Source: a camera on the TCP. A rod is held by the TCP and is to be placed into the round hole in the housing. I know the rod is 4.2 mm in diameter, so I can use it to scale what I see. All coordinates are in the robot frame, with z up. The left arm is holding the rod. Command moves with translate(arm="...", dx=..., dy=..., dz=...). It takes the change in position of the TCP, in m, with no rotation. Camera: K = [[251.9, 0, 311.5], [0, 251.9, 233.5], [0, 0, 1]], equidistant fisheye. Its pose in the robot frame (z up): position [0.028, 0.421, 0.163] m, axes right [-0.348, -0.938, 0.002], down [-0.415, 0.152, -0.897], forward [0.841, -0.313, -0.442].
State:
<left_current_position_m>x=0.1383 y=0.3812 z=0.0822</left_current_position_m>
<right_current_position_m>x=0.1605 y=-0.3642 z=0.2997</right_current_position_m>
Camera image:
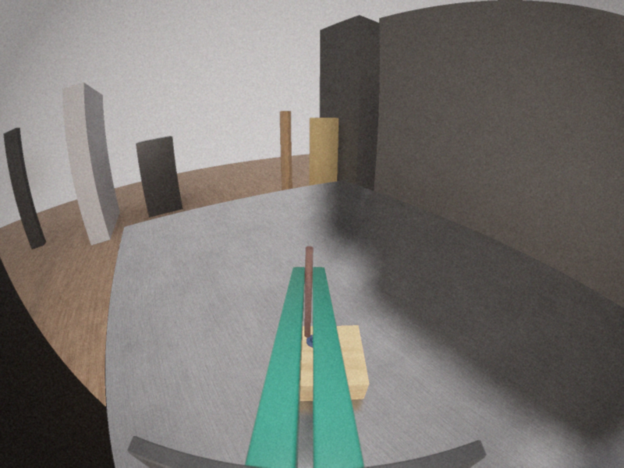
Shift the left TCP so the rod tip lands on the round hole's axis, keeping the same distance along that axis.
translate(arm="left", dx=0.0020, dy=-0.0058, dz=0.0000)
